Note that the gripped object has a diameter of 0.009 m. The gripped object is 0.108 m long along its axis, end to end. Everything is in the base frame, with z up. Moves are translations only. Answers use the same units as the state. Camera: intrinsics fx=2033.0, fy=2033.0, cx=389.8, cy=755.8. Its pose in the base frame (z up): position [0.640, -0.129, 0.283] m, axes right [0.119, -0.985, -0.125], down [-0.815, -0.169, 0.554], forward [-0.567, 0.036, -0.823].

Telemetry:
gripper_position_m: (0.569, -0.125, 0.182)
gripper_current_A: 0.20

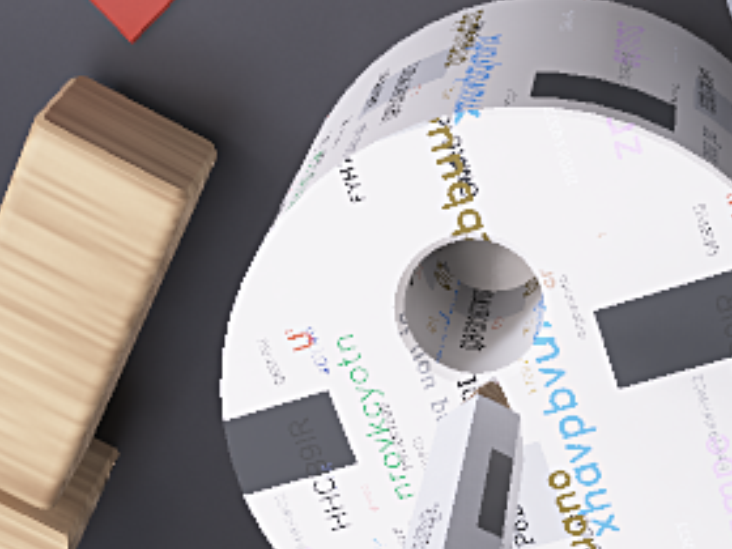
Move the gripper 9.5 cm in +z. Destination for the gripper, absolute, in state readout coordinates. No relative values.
(0.569, -0.125, 0.277)
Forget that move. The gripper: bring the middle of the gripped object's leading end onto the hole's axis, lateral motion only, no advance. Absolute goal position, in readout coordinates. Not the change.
(0.563, -0.121, 0.182)
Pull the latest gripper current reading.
0.20 A
